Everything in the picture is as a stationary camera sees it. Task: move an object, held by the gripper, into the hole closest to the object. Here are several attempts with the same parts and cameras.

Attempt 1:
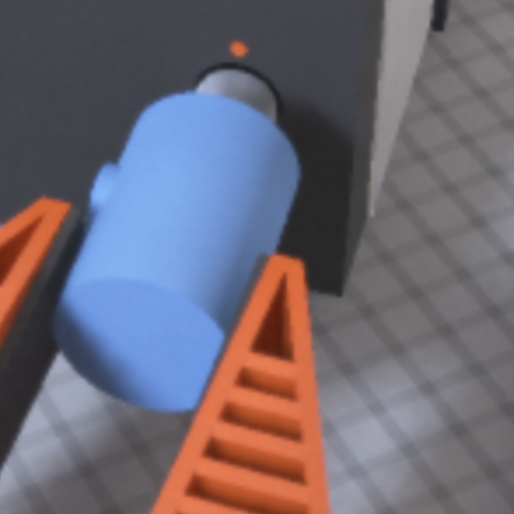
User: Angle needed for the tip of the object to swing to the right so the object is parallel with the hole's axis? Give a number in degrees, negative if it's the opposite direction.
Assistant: 0.0

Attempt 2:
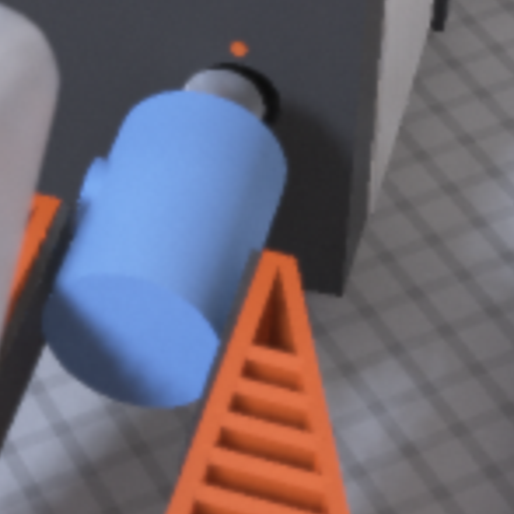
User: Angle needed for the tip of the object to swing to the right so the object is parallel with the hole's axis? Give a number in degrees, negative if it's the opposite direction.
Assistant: +0.4

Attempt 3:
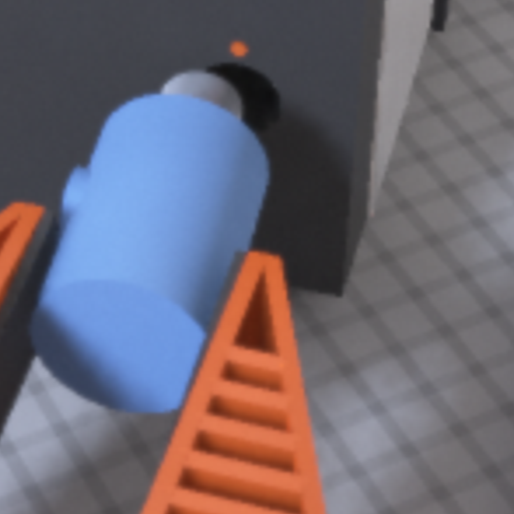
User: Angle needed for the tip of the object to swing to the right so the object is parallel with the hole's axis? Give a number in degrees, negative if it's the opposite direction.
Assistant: +2.5

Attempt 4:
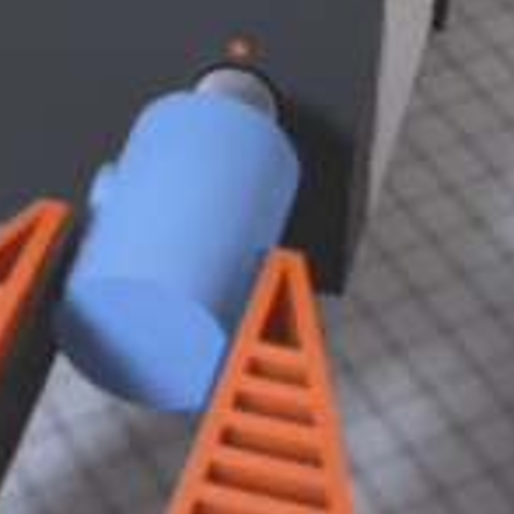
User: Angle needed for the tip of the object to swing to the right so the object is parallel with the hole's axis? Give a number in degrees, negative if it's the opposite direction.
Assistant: 0.0
